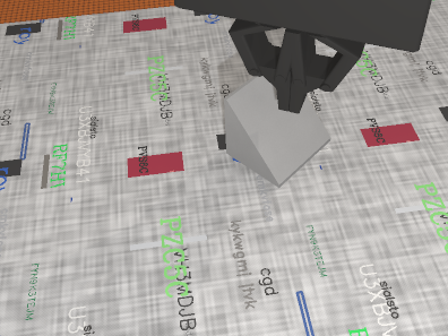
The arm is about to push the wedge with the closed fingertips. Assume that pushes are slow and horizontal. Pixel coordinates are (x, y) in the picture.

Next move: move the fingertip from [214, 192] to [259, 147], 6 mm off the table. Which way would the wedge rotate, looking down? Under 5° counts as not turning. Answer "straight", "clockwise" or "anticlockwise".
straight
